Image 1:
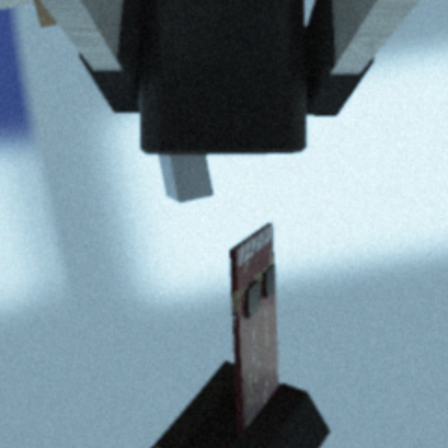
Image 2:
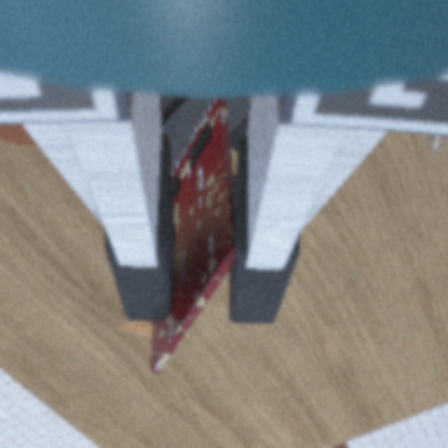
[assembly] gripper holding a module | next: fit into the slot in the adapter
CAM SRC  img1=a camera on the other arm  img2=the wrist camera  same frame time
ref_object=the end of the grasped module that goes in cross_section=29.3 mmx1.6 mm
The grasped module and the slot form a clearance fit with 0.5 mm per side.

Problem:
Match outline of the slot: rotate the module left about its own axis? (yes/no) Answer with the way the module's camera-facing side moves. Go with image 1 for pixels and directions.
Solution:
No

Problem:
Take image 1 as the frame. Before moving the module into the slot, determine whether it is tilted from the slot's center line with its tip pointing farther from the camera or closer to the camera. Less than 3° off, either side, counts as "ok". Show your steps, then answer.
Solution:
Tip at [253, 233]
30 mm back along its center line: [258, 356]
If it were straight, that would be at [254, 356]
The difference has a component of 0.2 px closer to the camera
At about 1.7 px/mm, that's 0.2 / 1.7 = 0.1 mm
Its back end leans asin(0.1 / 30) = 0° that way
Answer: ok

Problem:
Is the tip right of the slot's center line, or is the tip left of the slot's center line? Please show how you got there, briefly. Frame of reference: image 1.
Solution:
Tip at [253, 233], slot at [234, 149]
Gap along the axis ≈ 19.2 mm
Pushed straight in, it lands at [252, 148]
Its miss has a component of 18.0 px right
Scale that way ≈ 4.57 px/mm
Offset = 18.0 / 4.57 = 3.9 mm
Answer: Right

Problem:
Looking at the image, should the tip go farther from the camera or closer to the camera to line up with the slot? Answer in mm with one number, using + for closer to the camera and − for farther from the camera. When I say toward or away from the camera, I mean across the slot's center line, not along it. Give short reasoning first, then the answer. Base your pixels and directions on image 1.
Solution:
Image 1: tip at [253, 233], slot at [234, 149]
Image 2: tip at [190, 143], slot at [186, 94]
Let g be the gap along the axis, d the offset away from image 1's camera, and s the offset to the right in image 1
s ≈ 3.9 mm
In image 1 it looks 19.1 mm out along the axis: 1.0 g - 0.06 d = 19.1
In image 2 it looks 11.1 mm out along the axis: 0.39 g + 0.7 d + 0.61 s = 11.1
Solving: g = 19.2 mm, d = 1.8 mm
Answer: 1.8

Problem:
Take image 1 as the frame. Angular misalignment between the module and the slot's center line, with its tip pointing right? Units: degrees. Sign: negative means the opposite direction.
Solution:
-2

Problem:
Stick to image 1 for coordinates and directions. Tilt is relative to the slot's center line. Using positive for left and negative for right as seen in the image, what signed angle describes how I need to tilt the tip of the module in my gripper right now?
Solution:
-2°

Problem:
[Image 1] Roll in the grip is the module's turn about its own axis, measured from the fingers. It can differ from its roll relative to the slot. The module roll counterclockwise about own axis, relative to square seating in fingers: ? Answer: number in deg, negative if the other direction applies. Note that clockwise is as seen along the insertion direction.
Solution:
-26
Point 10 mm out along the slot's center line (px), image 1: [235, 194]
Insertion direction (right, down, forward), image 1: [-0.01, -1.00, -0.02]
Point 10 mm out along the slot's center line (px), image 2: [185, 110]
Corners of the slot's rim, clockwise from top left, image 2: [223, 47], [231, 54], [151, 138], [143, 133]
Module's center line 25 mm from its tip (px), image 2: [191, 202]
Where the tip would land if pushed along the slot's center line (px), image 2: [192, 109]

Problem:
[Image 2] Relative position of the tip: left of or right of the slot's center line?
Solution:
Right

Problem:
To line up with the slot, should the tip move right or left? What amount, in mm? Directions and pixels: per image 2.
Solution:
1.7 mm left
